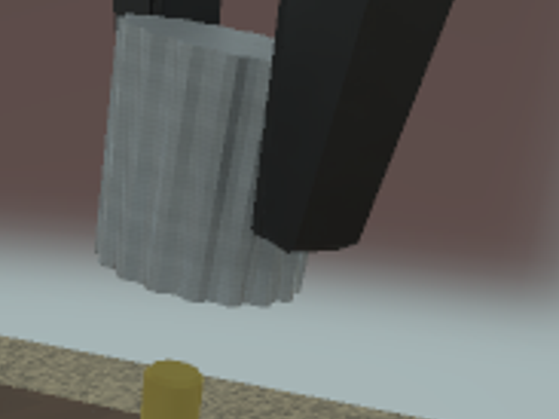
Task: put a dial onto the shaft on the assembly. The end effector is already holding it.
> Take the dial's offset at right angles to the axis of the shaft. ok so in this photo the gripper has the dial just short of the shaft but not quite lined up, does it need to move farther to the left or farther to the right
farther to the left
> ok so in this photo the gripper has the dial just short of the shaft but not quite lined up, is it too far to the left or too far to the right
too far to the right
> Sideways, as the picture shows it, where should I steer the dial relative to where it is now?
Further left
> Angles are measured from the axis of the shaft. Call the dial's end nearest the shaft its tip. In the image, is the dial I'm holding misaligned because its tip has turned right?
No
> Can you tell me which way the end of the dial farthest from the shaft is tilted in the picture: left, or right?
Right
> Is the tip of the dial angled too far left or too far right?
Too far left
